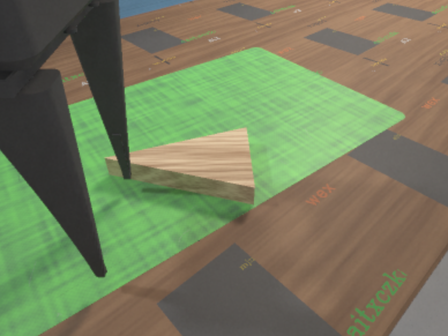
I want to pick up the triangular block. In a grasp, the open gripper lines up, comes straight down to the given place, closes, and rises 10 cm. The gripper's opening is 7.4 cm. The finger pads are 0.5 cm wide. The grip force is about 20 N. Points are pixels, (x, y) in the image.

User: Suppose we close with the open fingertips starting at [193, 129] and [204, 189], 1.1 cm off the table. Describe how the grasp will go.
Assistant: It's held firmly, and lifts cleanly.
